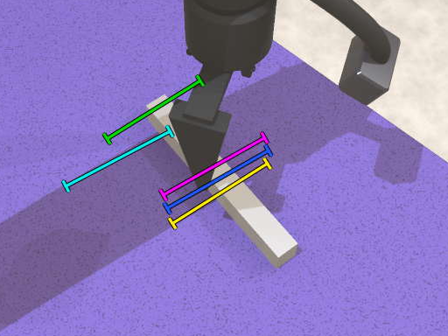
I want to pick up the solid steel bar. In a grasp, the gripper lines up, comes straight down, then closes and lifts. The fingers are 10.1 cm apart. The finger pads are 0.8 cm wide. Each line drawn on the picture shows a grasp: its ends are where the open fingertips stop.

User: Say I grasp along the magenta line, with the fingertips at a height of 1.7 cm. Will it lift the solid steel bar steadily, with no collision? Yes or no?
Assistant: Yes
